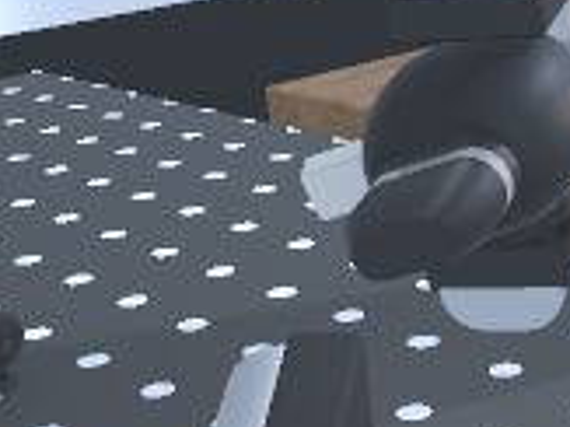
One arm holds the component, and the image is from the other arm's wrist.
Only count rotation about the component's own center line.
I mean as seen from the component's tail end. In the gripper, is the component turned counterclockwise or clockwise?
Clockwise
